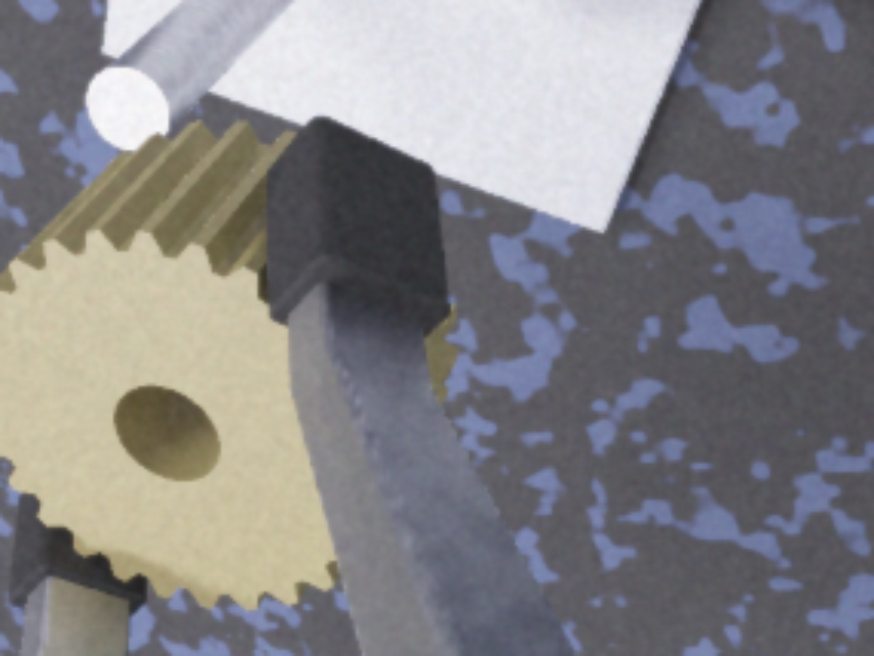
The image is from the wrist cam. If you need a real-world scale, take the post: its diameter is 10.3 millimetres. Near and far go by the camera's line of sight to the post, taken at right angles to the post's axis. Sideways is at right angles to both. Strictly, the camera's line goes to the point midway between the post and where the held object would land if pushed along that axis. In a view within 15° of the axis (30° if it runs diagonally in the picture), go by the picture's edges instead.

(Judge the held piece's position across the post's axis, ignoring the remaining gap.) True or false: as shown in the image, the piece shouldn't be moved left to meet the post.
False
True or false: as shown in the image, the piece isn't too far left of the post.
True
